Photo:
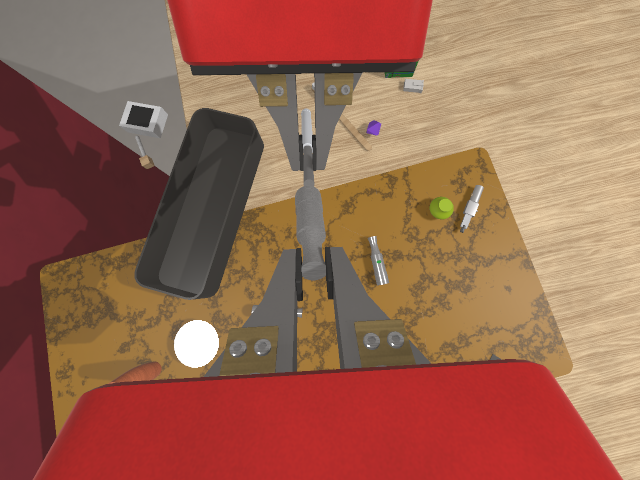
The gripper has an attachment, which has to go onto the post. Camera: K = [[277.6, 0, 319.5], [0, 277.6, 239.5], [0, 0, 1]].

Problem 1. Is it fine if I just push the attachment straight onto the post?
No. Shift the attachment 0.9 mm right and 1.3 mm to the near side. Then slide it straight on.
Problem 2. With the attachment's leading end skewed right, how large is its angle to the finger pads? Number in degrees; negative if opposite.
-1
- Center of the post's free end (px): (309, 184)
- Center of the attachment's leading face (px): (308, 196)
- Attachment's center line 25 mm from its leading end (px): (309, 219)
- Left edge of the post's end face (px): (303, 184)
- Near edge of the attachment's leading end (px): (307, 185)
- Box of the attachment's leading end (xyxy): [295, 185, 320, 207]
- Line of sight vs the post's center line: 29 deg
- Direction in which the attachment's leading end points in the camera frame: [-0.08, -0.65, 0.76]
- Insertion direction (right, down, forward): [-0.05, -0.65, 0.76]
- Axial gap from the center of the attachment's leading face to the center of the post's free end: 13.8 mm
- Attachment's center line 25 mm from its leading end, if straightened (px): (308, 219)
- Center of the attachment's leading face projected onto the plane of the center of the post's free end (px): (307, 185)
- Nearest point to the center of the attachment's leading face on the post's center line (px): (309, 194)
